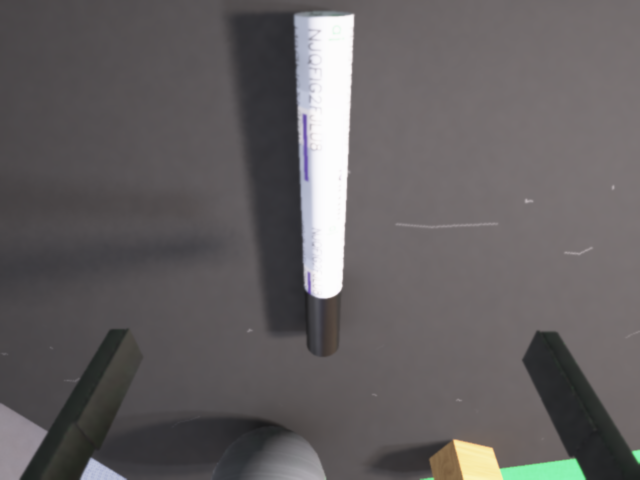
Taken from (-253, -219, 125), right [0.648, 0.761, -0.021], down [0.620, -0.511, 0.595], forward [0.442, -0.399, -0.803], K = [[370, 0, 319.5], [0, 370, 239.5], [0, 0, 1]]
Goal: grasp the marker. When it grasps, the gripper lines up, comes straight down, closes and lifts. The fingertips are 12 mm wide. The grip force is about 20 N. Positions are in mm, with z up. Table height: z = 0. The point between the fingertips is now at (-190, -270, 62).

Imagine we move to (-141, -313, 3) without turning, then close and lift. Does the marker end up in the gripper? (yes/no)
yes

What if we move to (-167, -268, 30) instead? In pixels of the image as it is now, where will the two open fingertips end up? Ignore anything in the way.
(230, 300) and (521, 301)

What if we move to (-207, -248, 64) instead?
(122, 273) and (603, 274)
